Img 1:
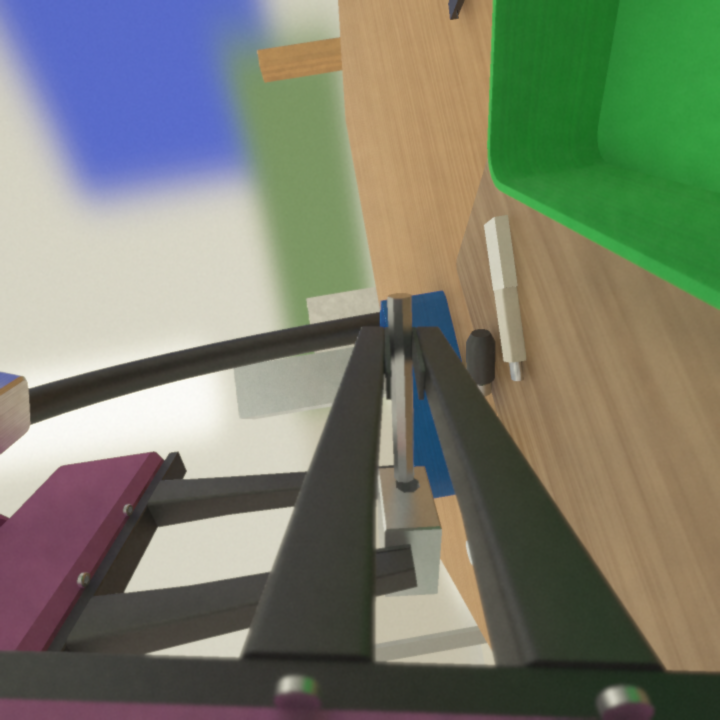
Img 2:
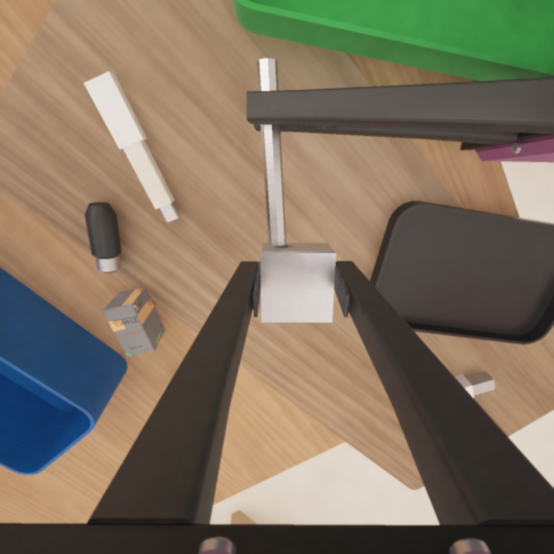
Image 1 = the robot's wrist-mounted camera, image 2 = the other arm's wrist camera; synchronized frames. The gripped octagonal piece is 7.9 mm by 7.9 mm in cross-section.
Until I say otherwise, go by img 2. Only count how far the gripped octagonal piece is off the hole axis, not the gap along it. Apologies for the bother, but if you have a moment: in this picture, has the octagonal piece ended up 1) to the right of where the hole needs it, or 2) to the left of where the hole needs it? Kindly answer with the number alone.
2
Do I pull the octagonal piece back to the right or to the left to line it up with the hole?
right
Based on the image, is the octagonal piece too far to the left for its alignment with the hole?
Yes
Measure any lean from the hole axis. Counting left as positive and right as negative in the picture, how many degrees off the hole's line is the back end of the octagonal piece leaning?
3°
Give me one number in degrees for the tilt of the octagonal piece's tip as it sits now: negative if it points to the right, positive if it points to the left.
-3°
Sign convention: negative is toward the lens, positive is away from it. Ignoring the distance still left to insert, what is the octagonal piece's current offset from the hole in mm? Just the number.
-0.9
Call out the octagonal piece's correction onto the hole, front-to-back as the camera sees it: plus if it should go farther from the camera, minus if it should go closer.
+0.9 mm
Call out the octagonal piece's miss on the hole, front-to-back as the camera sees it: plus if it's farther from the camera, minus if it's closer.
-0.9 mm
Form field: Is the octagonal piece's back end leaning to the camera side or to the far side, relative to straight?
The back end leans 2° to the camera side.
